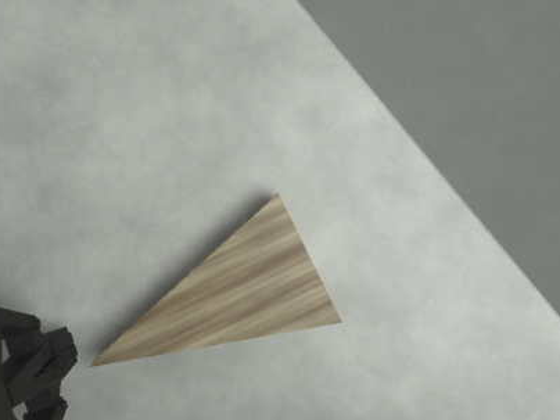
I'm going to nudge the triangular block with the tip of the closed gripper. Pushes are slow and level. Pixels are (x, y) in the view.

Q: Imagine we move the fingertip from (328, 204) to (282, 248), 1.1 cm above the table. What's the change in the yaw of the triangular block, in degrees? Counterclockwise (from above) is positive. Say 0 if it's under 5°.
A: 0
